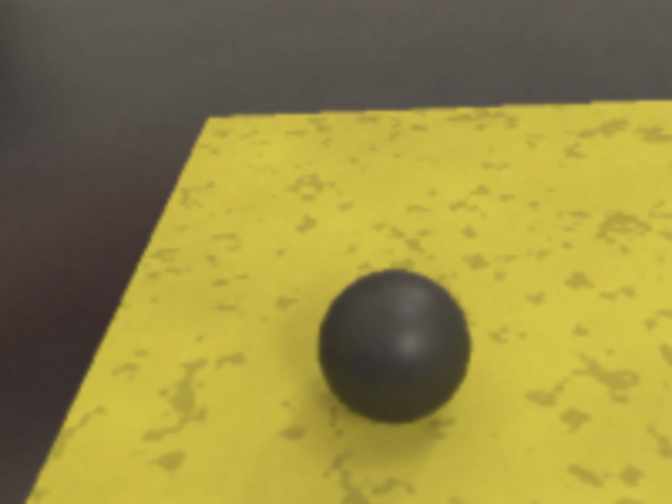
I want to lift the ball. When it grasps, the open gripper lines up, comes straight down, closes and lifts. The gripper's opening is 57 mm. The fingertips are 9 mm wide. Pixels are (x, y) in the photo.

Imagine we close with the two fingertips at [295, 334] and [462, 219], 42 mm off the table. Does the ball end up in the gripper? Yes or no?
No
